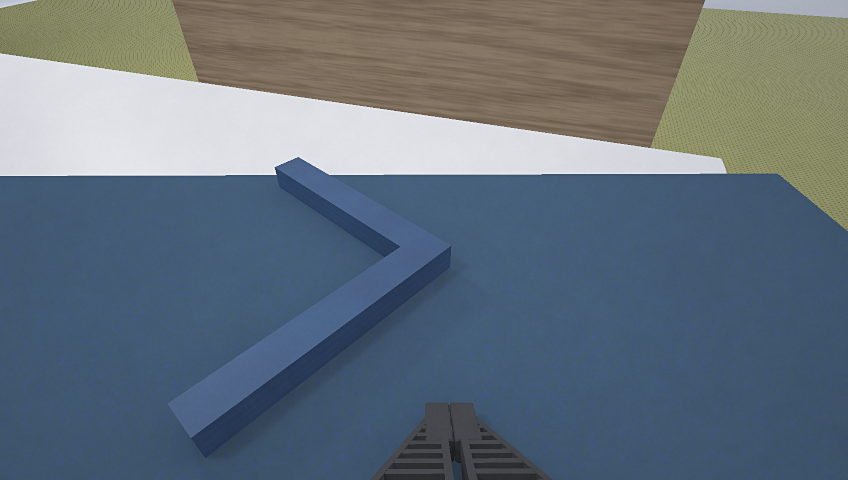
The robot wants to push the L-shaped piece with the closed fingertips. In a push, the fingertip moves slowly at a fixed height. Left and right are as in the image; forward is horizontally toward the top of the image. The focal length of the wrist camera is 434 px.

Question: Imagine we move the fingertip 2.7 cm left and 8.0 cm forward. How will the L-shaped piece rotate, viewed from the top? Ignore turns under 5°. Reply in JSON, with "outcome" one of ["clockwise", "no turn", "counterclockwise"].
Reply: {"outcome": "counterclockwise"}

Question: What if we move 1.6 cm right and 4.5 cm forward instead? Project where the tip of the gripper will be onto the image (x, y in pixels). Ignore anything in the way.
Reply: (479, 316)

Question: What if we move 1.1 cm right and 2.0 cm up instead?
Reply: (485, 381)

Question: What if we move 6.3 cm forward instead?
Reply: (443, 287)

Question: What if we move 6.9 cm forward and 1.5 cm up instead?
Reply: (444, 256)

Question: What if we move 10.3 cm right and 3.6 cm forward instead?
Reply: (683, 333)
